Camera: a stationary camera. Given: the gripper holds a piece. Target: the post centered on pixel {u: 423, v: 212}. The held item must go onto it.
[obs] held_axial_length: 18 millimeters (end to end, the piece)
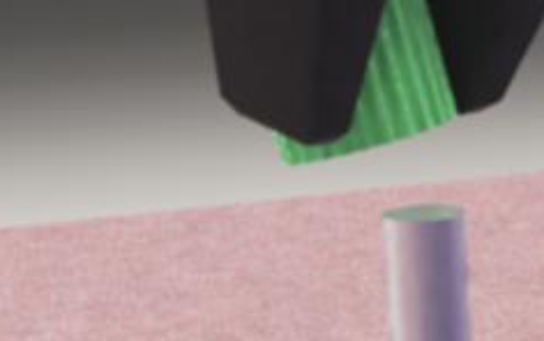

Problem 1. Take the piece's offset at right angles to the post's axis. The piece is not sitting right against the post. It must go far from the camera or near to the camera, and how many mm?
Near to the camera, by 18.7 mm.

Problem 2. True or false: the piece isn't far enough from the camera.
False

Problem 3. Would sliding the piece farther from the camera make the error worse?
Yes

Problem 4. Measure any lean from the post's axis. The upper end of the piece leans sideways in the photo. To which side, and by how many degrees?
Left, 12.3°

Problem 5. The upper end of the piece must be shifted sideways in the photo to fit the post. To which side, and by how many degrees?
Right, 12.3°

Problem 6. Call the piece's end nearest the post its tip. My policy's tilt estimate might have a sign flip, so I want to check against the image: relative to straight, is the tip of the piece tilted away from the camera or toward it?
The tip is tilted toward the camera.

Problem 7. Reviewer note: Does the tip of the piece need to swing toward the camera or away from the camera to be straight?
The tip needs to swing 4.7° away from the camera.

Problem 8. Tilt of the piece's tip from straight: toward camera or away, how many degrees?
Toward, 4.7°

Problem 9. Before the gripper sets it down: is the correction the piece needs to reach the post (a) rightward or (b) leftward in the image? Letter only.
a
